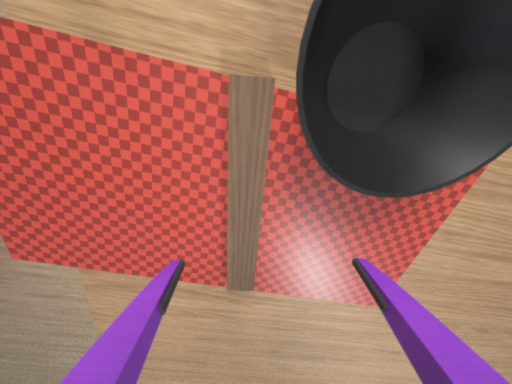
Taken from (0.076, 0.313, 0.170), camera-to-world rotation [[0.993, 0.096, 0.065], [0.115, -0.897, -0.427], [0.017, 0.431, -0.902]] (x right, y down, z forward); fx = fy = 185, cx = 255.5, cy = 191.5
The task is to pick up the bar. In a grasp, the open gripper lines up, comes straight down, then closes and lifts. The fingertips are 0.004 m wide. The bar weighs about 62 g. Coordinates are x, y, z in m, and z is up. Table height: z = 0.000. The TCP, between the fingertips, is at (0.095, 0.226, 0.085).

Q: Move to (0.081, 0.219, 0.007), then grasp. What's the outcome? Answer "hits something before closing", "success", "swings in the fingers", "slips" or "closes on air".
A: success

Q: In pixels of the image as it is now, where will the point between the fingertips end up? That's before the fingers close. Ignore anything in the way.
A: (247, 205)

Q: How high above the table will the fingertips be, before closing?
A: 0.007 m

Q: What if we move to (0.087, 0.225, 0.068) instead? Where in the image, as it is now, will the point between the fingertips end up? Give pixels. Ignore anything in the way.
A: (254, 242)

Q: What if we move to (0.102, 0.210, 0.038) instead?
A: (270, 234)

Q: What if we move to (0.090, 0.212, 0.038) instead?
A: (256, 231)

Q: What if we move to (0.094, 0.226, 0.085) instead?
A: (266, 260)

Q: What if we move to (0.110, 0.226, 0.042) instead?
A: (282, 223)

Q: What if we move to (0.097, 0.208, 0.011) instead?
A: (262, 218)

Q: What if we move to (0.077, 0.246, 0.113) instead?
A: (239, 274)

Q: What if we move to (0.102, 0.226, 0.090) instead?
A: (281, 268)
